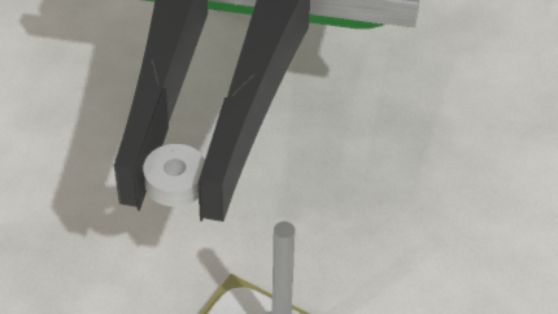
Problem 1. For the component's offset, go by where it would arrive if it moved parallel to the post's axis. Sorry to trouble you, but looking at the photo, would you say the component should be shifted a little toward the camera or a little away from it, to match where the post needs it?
toward
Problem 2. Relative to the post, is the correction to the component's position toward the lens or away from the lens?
Toward the lens
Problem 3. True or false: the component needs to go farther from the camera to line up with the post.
False
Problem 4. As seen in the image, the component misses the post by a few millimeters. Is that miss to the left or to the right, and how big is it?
To the left, 31.2 mm
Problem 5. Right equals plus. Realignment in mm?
31.2 mm
